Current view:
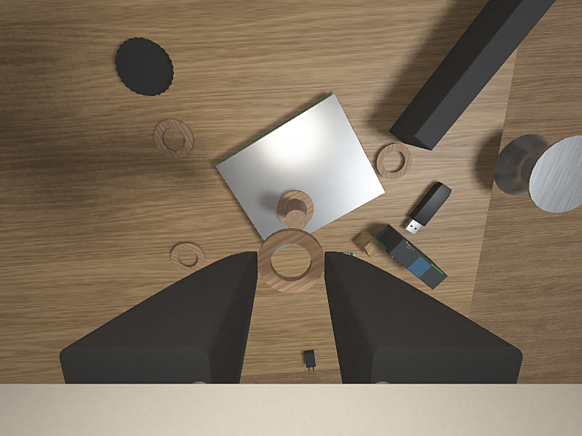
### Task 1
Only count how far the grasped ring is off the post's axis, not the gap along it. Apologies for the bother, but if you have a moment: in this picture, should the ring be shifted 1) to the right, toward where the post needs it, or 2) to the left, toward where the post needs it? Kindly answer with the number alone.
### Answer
1

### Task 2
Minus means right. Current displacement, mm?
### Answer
3.8 mm

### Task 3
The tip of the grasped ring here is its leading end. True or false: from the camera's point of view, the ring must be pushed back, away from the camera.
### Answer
True

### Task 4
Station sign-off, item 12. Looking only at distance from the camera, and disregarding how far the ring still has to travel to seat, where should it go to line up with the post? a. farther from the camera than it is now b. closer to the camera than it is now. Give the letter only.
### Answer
a
